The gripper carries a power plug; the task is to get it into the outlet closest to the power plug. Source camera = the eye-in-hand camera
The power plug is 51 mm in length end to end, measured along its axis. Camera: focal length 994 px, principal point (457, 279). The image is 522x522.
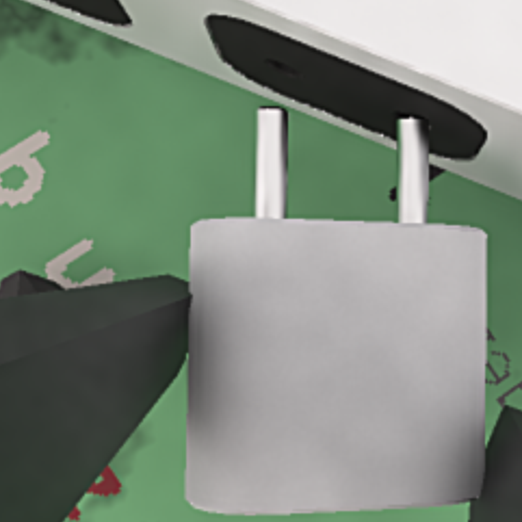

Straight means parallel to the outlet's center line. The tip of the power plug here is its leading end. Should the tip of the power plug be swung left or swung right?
It should be swung right.

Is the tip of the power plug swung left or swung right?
It's swung left.

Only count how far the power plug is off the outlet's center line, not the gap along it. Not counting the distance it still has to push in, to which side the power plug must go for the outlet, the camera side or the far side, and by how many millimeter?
To the far side, 6.7 mm.

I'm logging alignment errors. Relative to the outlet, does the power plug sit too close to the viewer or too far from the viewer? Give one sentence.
It sits too close to the viewer.
